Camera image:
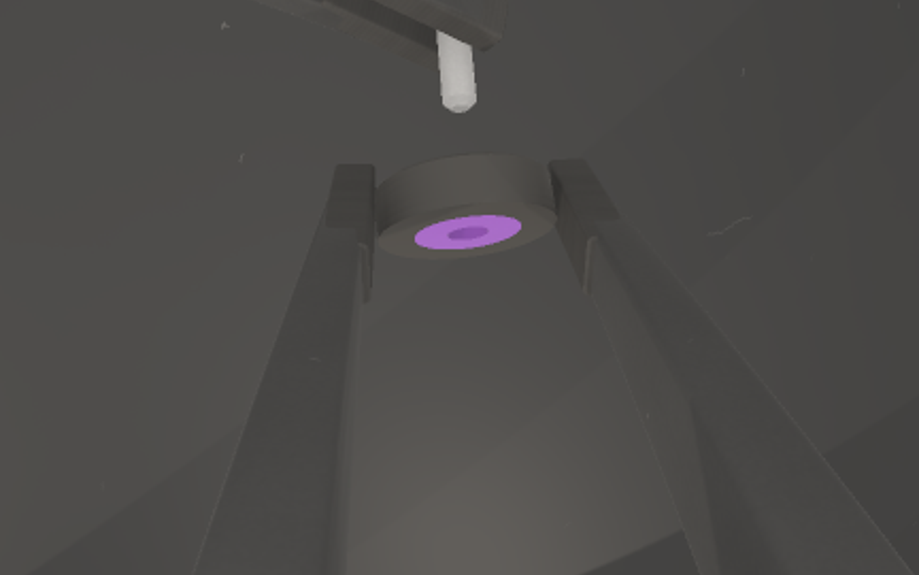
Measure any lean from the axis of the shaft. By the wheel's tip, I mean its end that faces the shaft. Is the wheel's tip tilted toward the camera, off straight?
No.
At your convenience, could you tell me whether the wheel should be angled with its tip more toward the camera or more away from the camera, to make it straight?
Toward
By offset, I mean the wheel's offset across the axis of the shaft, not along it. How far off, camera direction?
6 mm too close to the camera.
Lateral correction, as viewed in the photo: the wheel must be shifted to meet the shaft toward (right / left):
Right
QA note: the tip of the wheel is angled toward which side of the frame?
Left
